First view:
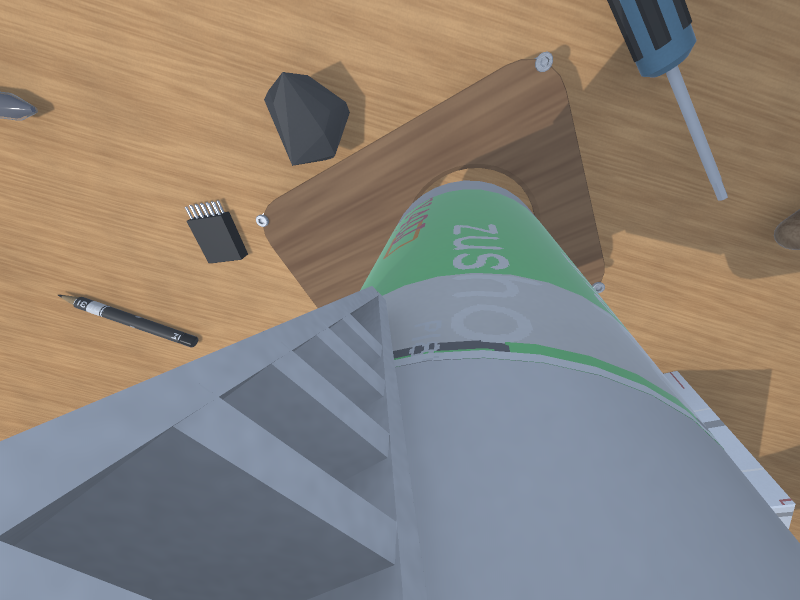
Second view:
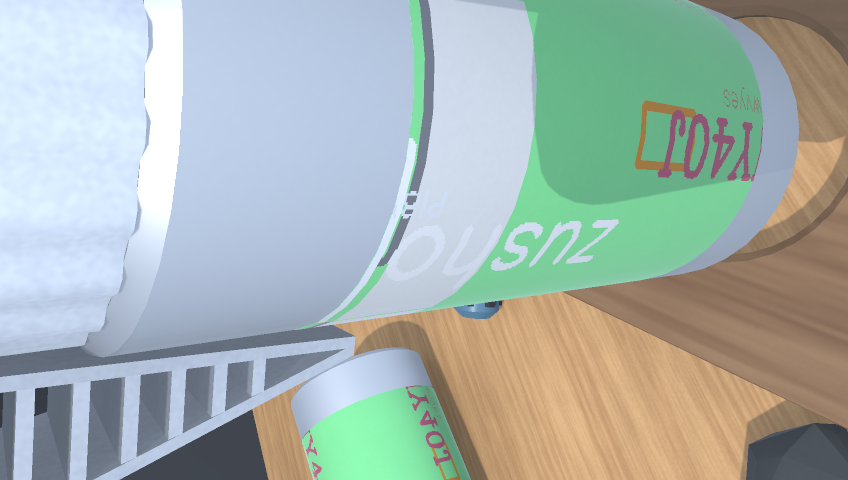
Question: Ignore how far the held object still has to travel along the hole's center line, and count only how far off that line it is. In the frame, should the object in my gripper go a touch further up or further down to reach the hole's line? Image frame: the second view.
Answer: up
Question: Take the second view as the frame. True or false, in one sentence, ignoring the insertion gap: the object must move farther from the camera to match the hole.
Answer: True, it must move farther from the camera.
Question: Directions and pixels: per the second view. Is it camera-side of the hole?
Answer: Yes.
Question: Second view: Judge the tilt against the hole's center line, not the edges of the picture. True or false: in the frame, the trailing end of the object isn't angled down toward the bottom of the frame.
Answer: False
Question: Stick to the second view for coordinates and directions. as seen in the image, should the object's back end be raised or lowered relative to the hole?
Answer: it should be raised.
